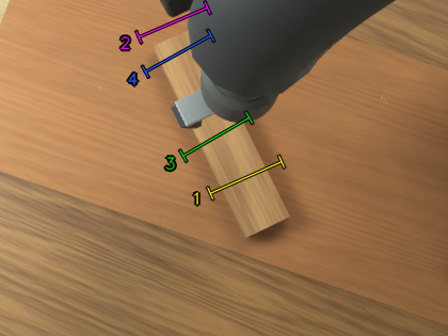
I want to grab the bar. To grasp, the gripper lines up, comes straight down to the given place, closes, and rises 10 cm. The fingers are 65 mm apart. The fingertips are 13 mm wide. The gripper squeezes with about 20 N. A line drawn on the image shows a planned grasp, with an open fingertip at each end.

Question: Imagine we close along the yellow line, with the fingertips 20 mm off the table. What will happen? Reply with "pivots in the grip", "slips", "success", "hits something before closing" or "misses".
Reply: misses
